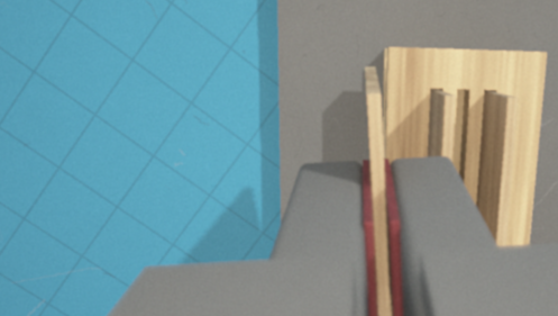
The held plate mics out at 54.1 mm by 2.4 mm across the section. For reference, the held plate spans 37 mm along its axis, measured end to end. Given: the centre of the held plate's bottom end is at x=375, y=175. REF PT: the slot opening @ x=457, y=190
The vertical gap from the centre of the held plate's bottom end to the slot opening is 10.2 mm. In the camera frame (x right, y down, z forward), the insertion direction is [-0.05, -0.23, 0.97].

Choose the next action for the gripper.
Tilt the held plate's rear end 7° up in the image, pivoting on its leading end. Twist it 4° clockwise, as seen from its rear end. Move the held plate 23 mm right and 7 mm down in the image. Then slide it straight in.
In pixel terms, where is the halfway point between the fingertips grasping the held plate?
x=377, y=205
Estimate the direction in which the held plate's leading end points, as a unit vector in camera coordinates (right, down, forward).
[-0.05, -0.34, 0.94]
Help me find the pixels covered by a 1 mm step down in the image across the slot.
3.5
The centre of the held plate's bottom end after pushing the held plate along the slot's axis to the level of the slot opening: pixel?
x=374, y=167
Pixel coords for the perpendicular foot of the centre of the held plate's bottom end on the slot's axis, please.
x=464, y=199
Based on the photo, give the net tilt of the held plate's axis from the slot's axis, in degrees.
7°
